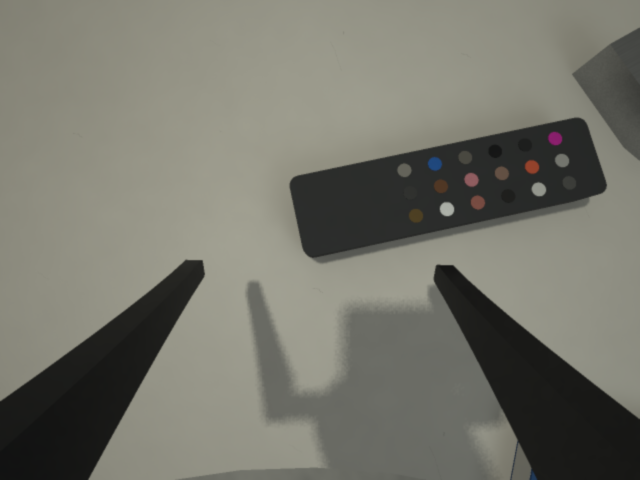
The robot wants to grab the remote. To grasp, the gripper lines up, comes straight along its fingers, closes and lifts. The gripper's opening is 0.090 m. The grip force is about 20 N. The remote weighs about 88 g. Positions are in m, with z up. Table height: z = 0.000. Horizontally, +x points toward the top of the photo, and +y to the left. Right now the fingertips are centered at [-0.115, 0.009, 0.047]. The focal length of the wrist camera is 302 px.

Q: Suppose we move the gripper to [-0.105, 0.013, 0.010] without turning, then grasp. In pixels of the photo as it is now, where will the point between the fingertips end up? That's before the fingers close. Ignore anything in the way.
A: [310, 251]

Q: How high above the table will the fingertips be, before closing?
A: 0.010 m

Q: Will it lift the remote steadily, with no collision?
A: No

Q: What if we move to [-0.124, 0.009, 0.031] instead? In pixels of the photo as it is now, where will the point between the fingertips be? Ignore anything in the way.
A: [319, 290]

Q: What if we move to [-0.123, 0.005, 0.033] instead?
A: [329, 288]
